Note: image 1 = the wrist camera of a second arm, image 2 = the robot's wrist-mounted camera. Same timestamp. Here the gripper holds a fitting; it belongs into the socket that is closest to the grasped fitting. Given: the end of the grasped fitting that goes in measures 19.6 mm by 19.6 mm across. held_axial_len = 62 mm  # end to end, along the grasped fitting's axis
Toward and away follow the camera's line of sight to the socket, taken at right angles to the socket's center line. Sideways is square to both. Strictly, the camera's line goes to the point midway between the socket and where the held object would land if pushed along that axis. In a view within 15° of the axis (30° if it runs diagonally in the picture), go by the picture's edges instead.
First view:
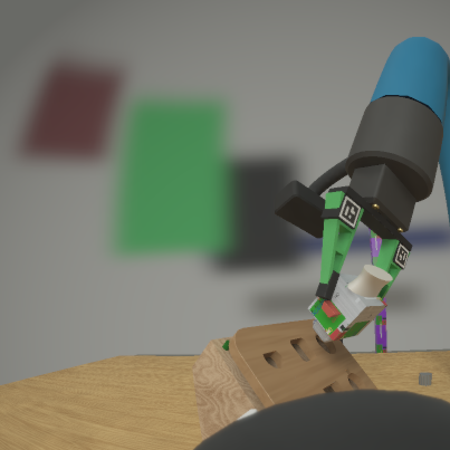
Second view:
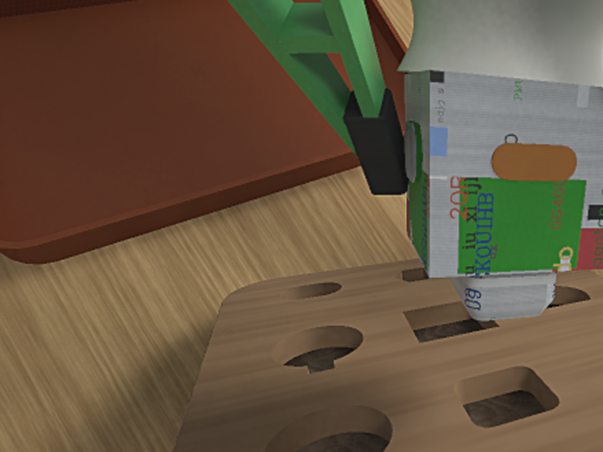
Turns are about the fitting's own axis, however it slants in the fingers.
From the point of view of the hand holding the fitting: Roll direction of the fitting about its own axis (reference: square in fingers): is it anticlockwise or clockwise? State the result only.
anticlockwise

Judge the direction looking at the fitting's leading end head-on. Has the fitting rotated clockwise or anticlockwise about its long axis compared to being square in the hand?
clockwise

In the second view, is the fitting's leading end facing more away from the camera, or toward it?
away

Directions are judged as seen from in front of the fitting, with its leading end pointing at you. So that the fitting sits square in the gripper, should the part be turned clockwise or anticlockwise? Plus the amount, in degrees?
20° anticlockwise
